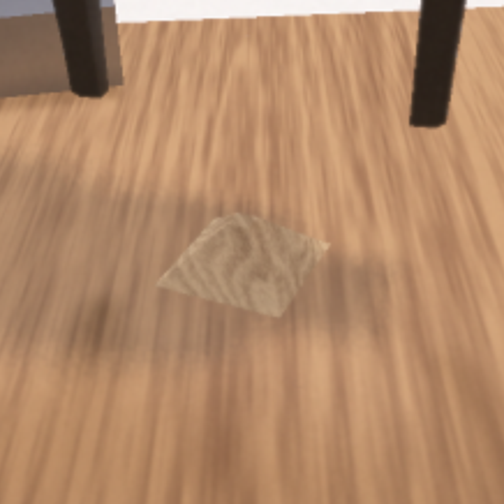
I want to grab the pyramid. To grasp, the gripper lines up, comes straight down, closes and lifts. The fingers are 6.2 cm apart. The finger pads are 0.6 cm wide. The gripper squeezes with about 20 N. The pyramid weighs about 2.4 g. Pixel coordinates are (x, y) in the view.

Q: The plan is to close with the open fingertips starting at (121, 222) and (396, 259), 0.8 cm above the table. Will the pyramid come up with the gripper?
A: No.
